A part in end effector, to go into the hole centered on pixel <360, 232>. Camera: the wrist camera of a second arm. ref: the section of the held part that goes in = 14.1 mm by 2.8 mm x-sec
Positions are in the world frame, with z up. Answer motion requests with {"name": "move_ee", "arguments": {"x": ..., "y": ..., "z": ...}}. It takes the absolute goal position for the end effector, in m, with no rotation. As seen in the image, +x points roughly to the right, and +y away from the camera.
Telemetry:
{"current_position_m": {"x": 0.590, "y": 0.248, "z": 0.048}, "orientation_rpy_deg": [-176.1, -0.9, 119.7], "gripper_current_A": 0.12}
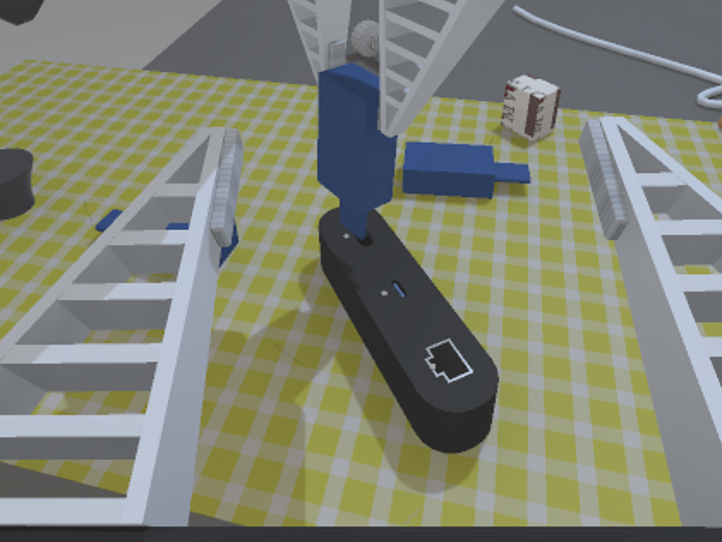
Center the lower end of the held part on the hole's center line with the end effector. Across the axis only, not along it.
{"name": "move_ee", "arguments": {"x": 0.594, "y": 0.259, "z": 0.048}}
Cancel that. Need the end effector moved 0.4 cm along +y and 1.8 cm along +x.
{"name": "move_ee", "arguments": {"x": 0.608, "y": 0.252, "z": 0.048}}
